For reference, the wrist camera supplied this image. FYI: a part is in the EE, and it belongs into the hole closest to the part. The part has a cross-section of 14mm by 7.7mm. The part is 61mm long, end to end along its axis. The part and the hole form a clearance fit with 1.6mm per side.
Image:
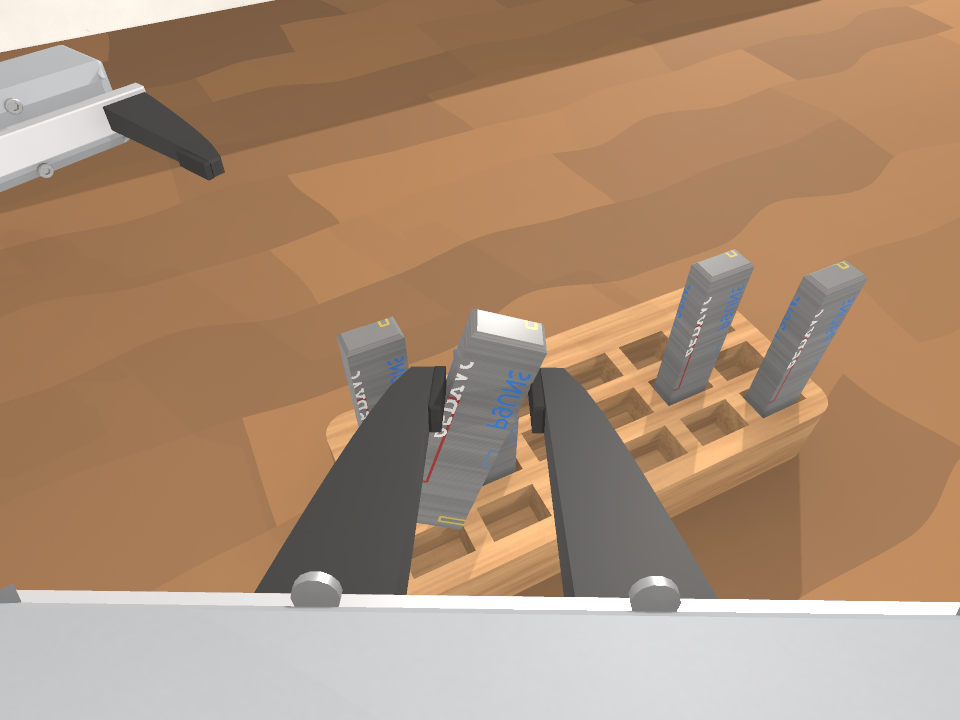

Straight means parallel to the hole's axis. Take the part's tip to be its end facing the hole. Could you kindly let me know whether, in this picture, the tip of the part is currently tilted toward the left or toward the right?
The tip is tilted toward the left.

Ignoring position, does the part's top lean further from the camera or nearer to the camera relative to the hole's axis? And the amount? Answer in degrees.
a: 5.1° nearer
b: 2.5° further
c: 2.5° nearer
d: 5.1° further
b

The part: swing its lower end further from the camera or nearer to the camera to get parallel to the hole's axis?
Further

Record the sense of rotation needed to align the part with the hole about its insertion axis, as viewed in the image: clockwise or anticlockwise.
anticlockwise

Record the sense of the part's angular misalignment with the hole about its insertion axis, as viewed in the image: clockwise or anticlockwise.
clockwise

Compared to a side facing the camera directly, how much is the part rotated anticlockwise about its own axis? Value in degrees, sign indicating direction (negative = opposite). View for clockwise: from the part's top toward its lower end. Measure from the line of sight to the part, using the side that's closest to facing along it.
16.3

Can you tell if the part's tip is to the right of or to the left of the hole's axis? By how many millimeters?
0.2 mm left

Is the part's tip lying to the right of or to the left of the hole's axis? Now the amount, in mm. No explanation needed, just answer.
0.2 mm left

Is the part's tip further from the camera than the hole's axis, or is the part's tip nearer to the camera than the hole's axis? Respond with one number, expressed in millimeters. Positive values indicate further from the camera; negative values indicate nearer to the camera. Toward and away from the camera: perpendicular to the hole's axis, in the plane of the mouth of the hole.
1.0

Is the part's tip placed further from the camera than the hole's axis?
Yes
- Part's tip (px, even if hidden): (432, 513)
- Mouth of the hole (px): (436, 546)
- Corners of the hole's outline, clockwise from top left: (398, 542), (458, 516), (475, 550), (413, 579)
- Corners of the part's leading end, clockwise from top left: (408, 498), (457, 506), (456, 528), (406, 520)
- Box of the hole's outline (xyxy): [398, 516, 475, 579]
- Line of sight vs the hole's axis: 25.9°
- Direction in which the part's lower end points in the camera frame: [-0.28, 0.70, 0.66]
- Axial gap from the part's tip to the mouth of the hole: 15.8 mm
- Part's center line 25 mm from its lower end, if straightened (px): (425, 455)
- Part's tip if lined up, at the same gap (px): (433, 517)
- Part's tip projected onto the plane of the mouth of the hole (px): (435, 543)
